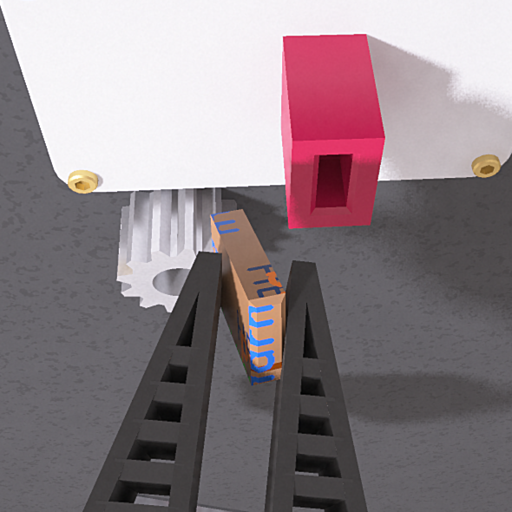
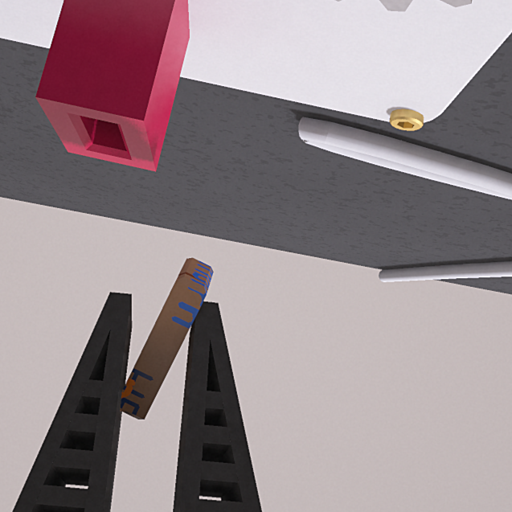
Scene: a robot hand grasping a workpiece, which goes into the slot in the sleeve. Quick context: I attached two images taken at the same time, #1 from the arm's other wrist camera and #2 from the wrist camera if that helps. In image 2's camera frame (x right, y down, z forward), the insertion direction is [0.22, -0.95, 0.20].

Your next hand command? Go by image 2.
Tilt the workpiece's tail end 11° to the right and 24° toward the viewer, pivoting on its tip. Roll it 3° anticlockwise, as seen from its tail end. Move the workpiece 18.6 mm to the left and 3.3 mm toward the viewer. Then guide it straight in.
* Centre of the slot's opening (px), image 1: (334, 186)
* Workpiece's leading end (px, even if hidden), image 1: (227, 249)
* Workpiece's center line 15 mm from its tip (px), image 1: (253, 308)
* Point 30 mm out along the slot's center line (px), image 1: (354, 348)
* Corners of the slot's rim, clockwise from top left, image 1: (319, 158), (354, 157), (346, 211), (315, 212)
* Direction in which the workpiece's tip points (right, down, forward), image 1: [-0.32, -0.47, 0.82]
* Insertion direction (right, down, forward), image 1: [-0.08, -0.79, 0.61]
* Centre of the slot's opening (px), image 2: (101, 138)
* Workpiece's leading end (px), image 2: (198, 271)
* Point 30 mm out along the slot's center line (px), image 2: (47, 338)
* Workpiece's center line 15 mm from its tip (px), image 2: (156, 356)
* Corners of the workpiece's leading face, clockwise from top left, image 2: (192, 257), (210, 266), (204, 286), (183, 276)
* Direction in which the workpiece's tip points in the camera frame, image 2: [0.43, -0.88, -0.19]
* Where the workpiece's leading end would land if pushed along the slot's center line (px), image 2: (220, 174)
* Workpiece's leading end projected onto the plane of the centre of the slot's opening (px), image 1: (225, 169)
